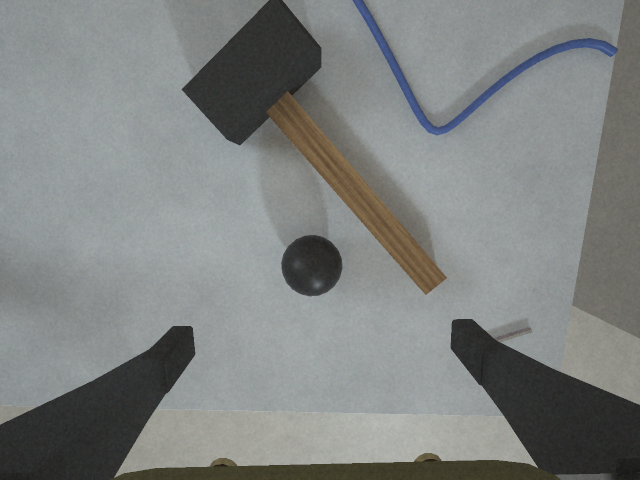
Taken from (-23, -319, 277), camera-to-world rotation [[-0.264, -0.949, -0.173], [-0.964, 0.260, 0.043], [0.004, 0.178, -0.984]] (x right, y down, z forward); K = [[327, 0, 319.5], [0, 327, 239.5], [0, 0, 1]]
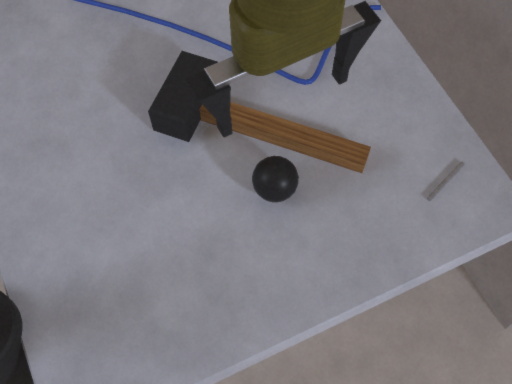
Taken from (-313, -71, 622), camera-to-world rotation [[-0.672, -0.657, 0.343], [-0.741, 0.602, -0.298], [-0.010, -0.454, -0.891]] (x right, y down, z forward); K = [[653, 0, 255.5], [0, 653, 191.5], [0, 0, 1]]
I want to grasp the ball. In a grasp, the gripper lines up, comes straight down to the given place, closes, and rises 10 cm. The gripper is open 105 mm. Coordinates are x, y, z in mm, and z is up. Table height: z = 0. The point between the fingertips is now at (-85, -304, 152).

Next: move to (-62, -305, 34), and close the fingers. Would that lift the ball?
No.

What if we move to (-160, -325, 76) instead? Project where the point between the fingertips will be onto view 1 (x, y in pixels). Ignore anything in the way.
(380, 376)

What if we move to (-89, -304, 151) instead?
(325, 346)

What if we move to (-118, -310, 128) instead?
(351, 371)

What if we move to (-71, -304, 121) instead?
(314, 284)

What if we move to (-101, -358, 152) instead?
(460, 341)

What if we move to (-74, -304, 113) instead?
(316, 284)

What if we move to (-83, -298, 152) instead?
(309, 338)

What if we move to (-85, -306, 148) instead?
(328, 331)
